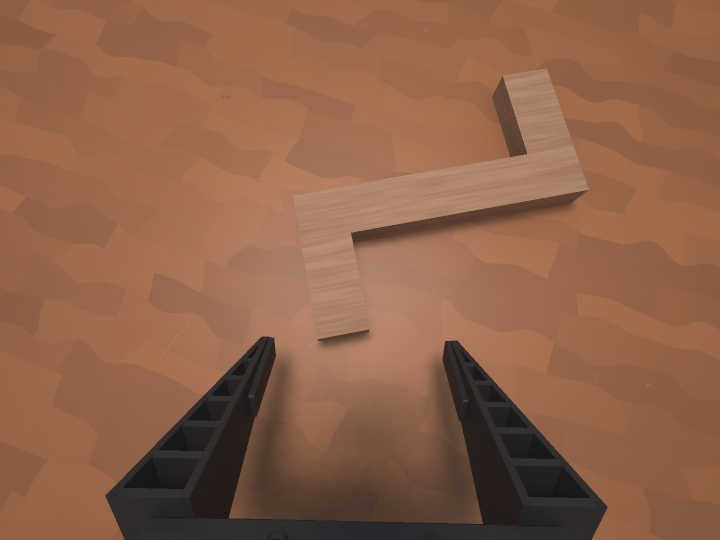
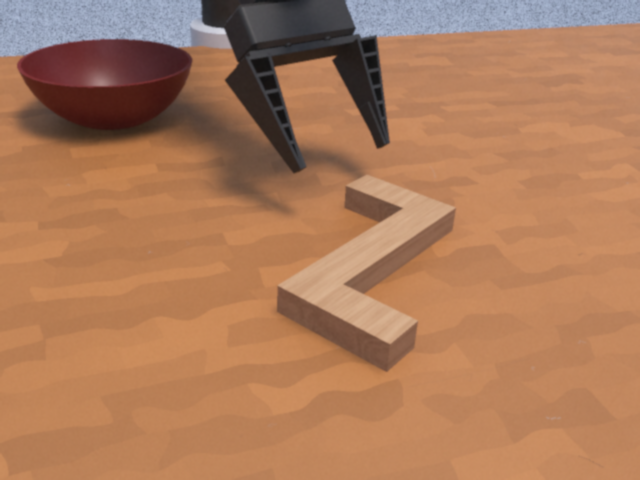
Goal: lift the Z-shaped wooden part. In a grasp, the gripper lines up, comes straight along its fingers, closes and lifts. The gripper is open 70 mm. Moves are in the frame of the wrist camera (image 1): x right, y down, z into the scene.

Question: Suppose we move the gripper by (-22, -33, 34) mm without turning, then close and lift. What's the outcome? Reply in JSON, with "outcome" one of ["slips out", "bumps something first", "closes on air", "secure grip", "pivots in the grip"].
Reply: {"outcome": "secure grip"}

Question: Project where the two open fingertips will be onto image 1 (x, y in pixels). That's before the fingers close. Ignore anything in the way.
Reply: (246, 267) and (385, 270)

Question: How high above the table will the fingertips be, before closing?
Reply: 8 mm
